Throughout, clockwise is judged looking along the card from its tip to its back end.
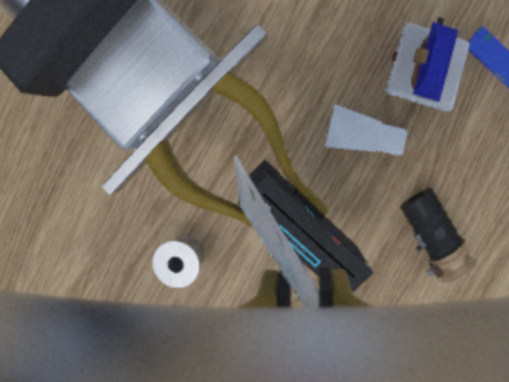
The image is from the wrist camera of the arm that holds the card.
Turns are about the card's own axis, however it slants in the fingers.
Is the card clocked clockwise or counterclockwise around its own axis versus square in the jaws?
clockwise
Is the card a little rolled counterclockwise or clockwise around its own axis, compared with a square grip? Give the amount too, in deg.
29.6° clockwise
